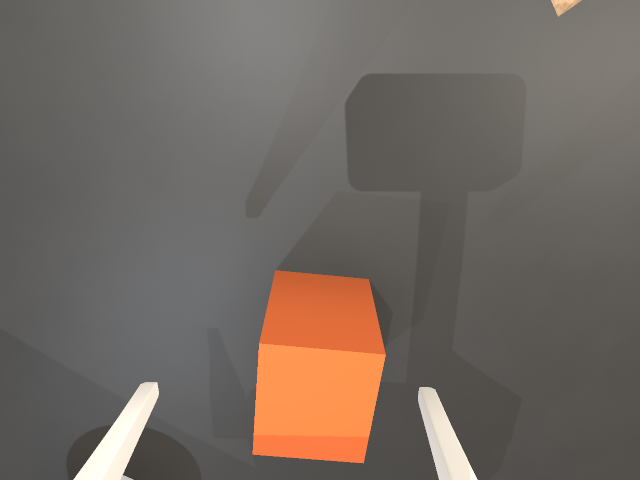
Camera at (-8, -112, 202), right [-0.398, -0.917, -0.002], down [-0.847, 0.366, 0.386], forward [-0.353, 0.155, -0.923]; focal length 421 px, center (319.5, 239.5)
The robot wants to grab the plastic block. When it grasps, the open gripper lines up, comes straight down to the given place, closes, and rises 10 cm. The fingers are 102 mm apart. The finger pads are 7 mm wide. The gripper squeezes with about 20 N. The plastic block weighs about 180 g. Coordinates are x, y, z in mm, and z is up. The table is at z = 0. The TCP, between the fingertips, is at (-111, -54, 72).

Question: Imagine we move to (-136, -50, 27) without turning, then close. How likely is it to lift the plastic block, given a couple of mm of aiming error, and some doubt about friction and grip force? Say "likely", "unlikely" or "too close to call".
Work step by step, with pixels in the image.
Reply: Open fingertips: (208, 362) and (408, 366)
Their height above the table: 27 mm
Way in: clear.
The fingers overlap it by 37 mm from their tips.
Width at the pads: 51 mm
Once gripped, the pads press on it about 5° from head-on.
Weight: about 180 g
Center of mass: (315, 358), 7 mm horizontally from the middle of where it's gripped
The pads can hold that.
Answer: likely
